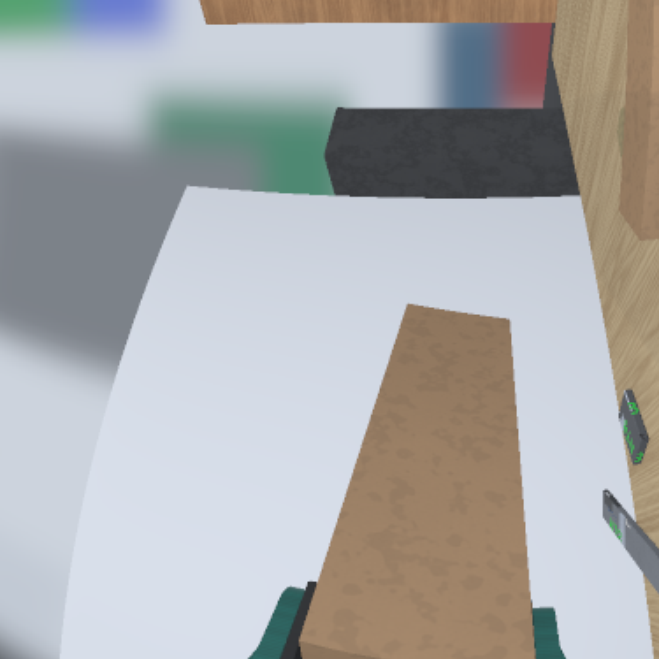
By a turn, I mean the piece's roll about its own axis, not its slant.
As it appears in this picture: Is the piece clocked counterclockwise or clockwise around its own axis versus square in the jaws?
Clockwise

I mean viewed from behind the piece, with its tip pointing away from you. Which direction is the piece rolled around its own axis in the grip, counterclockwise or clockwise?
Clockwise

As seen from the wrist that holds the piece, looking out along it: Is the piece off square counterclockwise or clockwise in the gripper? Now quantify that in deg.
Clockwise, 9.1 deg

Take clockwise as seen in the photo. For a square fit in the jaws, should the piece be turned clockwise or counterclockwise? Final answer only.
Counterclockwise

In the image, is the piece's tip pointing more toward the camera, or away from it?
Away
